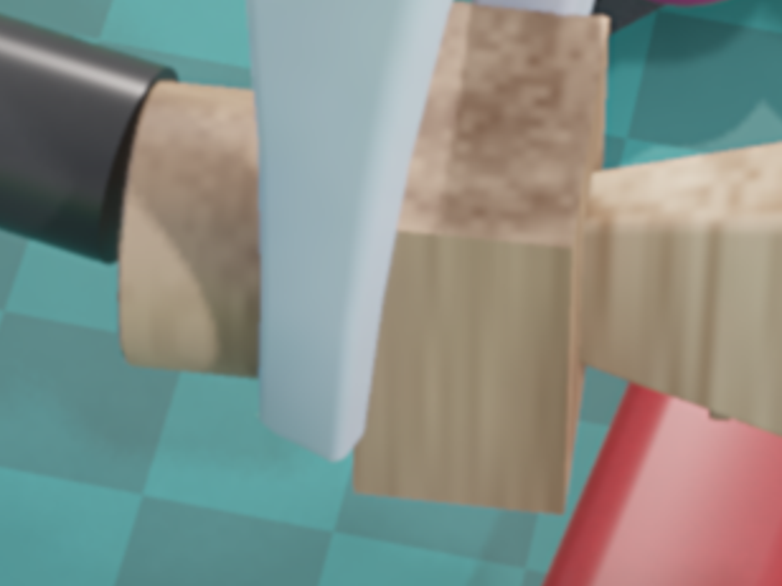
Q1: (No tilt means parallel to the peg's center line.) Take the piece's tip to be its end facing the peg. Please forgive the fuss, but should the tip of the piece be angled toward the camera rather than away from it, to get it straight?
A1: No

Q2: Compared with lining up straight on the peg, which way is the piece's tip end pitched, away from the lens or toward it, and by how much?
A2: Toward the lens, 6°

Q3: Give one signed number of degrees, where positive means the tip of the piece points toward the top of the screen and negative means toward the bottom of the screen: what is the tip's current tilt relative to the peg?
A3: -12

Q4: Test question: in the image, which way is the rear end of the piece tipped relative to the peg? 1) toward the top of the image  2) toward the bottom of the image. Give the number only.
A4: 1

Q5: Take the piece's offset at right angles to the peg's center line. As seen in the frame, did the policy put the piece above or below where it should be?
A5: Below

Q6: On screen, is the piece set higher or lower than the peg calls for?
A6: lower

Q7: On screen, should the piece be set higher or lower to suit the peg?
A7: higher

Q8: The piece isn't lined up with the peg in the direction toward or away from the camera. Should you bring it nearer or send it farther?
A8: Farther

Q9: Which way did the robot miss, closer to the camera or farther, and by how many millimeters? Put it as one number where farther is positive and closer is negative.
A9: -3.1 mm

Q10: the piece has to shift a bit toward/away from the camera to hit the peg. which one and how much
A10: away, 3.1 mm
